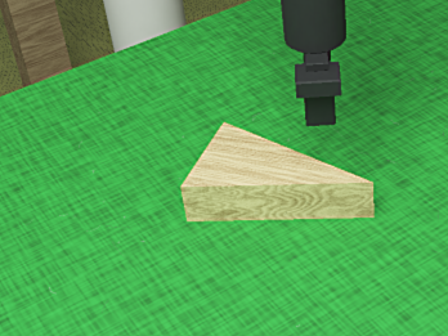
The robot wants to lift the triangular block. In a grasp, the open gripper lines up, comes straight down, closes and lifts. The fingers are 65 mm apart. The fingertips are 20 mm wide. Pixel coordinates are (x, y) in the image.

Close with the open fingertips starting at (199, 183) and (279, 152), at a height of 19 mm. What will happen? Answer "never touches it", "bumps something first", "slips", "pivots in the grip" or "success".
bumps something first
